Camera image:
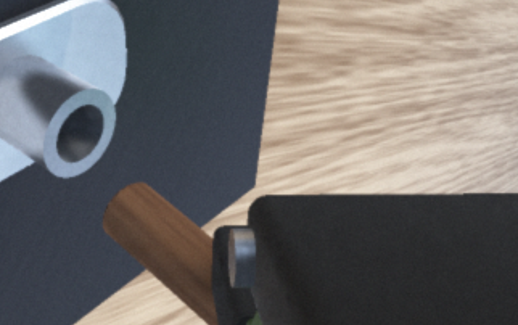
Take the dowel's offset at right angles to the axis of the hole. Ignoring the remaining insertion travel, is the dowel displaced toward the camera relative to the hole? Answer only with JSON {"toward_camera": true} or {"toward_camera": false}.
{"toward_camera": false}
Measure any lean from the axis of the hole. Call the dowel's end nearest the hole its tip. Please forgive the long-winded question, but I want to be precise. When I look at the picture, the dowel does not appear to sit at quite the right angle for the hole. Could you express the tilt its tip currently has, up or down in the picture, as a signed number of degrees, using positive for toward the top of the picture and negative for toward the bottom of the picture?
+7°
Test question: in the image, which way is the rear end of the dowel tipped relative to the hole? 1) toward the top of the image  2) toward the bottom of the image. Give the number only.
2
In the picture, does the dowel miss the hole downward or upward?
It misses downward in the picture.
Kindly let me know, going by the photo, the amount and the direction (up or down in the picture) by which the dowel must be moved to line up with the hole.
Up, 6 mm
